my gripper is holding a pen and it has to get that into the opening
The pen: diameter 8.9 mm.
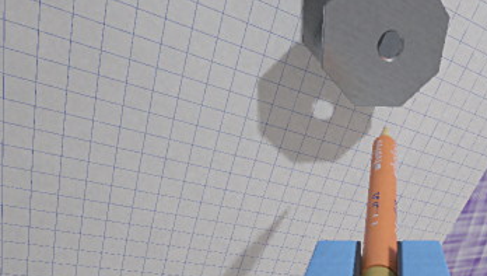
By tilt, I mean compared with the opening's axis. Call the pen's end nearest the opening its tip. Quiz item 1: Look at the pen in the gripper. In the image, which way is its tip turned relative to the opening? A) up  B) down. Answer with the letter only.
B
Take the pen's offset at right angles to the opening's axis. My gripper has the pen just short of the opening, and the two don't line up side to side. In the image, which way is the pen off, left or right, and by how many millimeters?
Left, 9 mm
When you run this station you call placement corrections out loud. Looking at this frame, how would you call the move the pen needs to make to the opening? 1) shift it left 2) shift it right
2
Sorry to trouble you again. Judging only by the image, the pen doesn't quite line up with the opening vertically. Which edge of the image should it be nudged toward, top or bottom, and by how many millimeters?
Top, 25 mm
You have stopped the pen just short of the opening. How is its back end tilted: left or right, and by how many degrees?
Left, 21°
